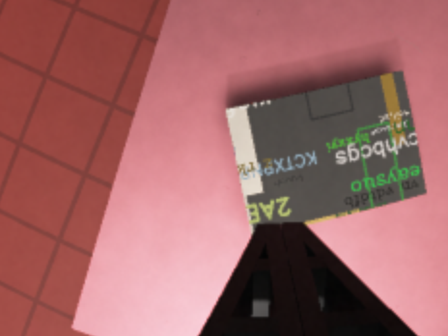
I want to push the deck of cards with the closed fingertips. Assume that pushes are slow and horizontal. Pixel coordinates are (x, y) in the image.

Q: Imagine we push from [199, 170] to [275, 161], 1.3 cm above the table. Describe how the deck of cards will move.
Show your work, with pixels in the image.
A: In the image, it goes mostly right.
The center of mass is at [326, 152].
The push's line passes through the center of mass.
Pushing right, through the center of mass, slides it with almost no turn.
Answer: It slides along with almost no turn.
